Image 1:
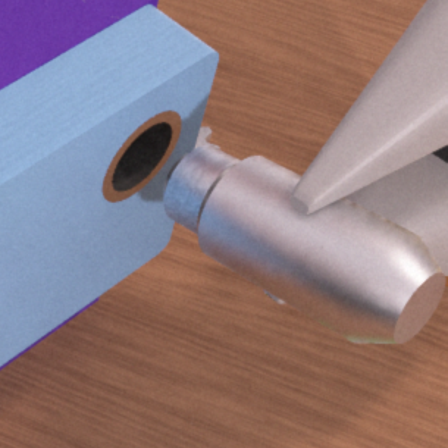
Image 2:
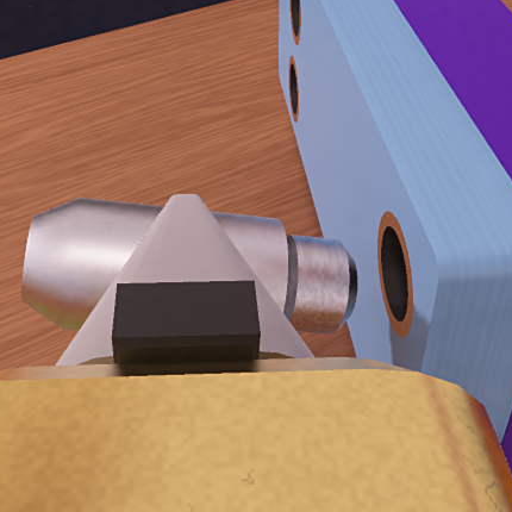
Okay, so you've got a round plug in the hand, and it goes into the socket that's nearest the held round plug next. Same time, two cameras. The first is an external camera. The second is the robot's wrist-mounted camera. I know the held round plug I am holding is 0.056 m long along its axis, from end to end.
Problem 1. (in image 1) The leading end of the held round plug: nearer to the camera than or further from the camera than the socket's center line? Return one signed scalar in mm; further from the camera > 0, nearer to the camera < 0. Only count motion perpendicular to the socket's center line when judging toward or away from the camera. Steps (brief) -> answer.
Image 1: tip at (183, 178), socket at (142, 157)
Image 2: tip at (345, 287), socket at (394, 273)
Let g be the gap along the axis, d the offset away from image 1's camera, and s the offset downward in image 1
s ≈ -2.0 mm
In image 1 it looks 9.3 mm out along the axis: 0.91 g + 0.41 d = 9.3
In image 2 it looks 1.7 mm across the axis (down is positive): 0.99 d - 0.14 s = 1.7
Solving: g = 9.6 mm, d = 1.4 mm
Answer: 1.4
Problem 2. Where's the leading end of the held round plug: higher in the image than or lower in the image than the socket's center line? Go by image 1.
higher
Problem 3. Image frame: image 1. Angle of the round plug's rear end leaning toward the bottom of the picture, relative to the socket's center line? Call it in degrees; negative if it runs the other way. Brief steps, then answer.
Tip at (183, 178)
50 mm back along its center line: (392, 293)
If it were straight, that would be at (378, 334)
The difference has a component of 40.3 px toward the top of the picture
At about 5.68 px/mm, that's 40.3 / 5.68 = 7.1 mm
Its rear end leans asin(7.1 / 50) = 8° that way, so its tip points toward the bottom of the picture
Answer: -8
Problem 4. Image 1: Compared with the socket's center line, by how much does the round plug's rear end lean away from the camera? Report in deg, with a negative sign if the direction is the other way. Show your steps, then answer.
If it were straight, the round plug would be seen about 68° from end-on
It's seen about 58° from end-on
Its rear end leans 68 - 58 = 10° nearer to the camera, so its tip points further from the camera
Answer: -10
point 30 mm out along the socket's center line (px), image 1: (250, 245)
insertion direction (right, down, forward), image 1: [-0.65, -0.64, 0.41]
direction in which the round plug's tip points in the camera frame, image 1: [-0.63, -0.50, 0.60]
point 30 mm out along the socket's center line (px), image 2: (231, 287)
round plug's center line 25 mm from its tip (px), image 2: (209, 274)
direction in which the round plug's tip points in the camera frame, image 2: [0.97, 0.12, 0.19]
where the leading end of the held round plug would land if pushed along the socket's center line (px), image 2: (397, 282)
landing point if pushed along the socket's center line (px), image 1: (150, 151)
